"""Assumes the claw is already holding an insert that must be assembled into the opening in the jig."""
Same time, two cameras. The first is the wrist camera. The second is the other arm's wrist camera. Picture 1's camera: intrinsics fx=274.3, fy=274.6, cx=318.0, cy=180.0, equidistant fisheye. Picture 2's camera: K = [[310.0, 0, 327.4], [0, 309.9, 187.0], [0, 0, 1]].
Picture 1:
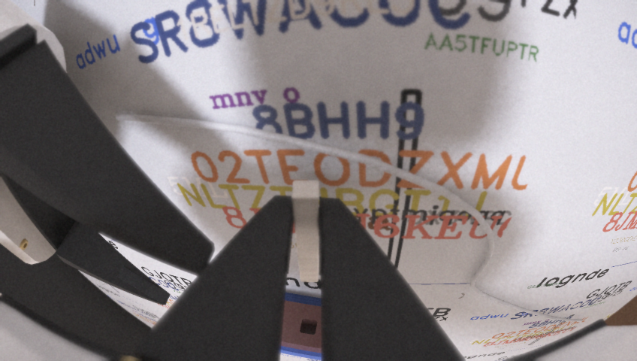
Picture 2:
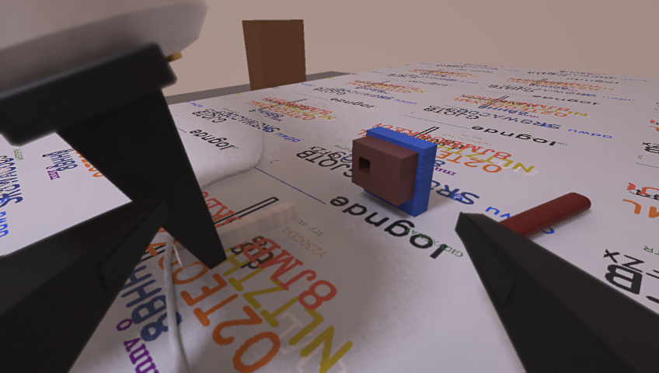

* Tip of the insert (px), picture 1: (309, 274)
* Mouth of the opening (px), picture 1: (308, 326)
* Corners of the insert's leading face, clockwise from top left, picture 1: (301, 266), (318, 267), (318, 282), (300, 281)
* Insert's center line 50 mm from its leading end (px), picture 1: (305, 191)
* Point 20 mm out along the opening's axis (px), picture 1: (307, 314)
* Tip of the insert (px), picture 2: (293, 210)
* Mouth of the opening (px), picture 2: (364, 165)
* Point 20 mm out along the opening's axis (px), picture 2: (334, 176)
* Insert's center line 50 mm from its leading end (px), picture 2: (180, 254)
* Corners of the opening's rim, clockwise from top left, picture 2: (358, 155), (370, 160), (369, 175), (358, 170)
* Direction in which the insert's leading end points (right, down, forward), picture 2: [0.79, -0.30, 0.53]
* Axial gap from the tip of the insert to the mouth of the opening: 44.7 mm
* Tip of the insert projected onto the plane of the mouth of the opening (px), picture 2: (363, 182)
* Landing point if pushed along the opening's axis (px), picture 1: (311, 310)
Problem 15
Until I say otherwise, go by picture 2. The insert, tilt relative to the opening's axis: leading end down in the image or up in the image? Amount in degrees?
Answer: 0 degrees
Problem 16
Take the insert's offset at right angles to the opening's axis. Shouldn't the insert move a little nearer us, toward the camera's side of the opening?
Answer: Yes
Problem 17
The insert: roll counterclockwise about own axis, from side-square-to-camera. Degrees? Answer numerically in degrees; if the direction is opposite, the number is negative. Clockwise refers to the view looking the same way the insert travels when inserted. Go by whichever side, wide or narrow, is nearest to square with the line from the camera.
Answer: -26
